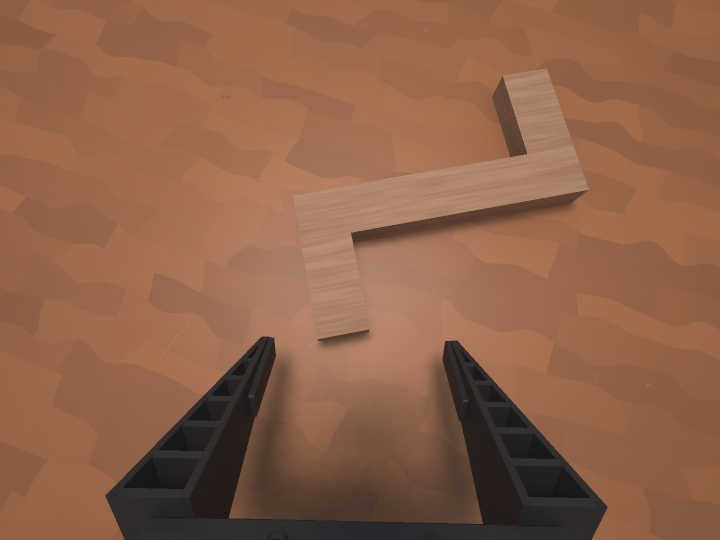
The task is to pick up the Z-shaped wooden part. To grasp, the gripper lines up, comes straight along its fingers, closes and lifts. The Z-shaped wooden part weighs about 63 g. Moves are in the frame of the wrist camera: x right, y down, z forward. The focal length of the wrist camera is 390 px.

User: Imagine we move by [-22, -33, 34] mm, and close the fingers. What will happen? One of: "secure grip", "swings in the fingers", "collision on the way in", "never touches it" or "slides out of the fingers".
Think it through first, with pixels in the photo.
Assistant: Open fingertips: [246, 267] and [385, 270]
Their height above the table: 8 mm
Way in: clear.
The fingers overlap it by 17 mm from their tips.
Width at the pads: 27 mm
Once gripped, the pads press on it about 5° from head-on.
Weight: about 63 g
Center of mass: [438, 199]
The pads can hold that.
Answer: secure grip
